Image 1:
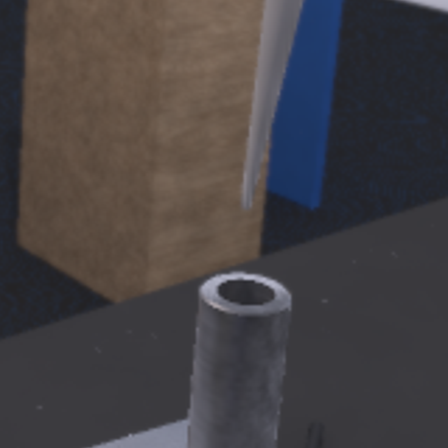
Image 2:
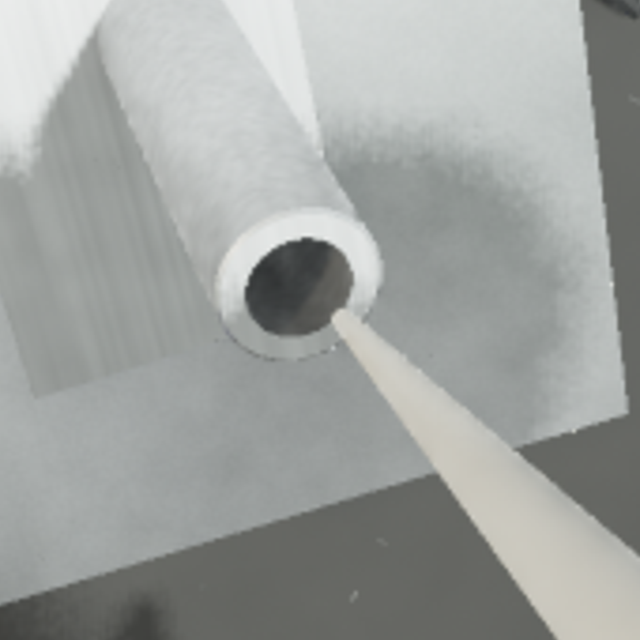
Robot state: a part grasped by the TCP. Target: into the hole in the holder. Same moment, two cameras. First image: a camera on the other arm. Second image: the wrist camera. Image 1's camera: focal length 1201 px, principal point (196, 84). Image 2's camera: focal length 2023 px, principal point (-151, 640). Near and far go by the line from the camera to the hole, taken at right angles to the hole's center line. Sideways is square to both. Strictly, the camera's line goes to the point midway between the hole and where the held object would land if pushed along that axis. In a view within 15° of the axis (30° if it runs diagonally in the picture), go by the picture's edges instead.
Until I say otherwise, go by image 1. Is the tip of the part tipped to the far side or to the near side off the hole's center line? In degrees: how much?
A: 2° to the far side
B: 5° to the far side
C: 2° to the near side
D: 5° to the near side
D
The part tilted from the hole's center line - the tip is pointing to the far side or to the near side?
Near side
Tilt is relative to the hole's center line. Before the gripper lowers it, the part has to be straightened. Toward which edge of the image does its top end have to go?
Left
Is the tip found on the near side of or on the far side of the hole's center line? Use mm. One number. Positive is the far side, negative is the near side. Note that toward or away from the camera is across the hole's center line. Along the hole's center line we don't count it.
3.3
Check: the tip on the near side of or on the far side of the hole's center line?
Far side
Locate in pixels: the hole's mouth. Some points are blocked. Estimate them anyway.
(245, 292)
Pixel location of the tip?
(245, 207)
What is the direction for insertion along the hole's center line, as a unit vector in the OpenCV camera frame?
[-0.08, 0.96, 0.27]
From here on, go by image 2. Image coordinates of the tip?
(341, 318)
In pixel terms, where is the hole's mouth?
(299, 288)
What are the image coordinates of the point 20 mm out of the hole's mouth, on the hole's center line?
(362, 406)
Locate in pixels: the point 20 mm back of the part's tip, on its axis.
(449, 434)
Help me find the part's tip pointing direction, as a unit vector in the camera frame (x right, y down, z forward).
[-0.17, -0.54, 0.83]
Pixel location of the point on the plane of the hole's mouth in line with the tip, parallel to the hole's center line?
(303, 249)
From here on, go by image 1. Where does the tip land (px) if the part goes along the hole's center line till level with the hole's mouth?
(238, 282)
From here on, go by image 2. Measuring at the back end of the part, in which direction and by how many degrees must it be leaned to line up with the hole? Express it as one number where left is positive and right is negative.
+7°
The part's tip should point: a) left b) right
b
